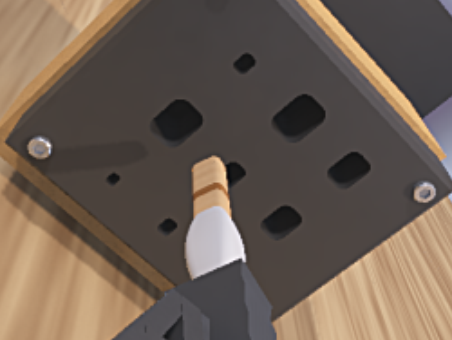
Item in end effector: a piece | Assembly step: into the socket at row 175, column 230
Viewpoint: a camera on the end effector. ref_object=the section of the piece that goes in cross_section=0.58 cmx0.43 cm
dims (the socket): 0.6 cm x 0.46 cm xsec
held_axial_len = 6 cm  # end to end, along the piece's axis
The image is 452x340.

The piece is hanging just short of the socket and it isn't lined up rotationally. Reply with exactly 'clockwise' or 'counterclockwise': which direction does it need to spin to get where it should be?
counterclockwise
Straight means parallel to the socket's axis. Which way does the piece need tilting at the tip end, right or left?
Right
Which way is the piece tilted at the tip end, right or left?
Left
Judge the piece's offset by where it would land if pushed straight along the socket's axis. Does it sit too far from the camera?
No.
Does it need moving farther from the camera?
Yes.
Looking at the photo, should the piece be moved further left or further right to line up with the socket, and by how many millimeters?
Further right, 4.3 mm
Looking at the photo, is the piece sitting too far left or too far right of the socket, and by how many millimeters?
Too far left, 4.3 mm
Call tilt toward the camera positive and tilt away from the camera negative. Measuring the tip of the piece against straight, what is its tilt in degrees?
+2°
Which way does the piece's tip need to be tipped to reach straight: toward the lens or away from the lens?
Away from the lens, by 2°.
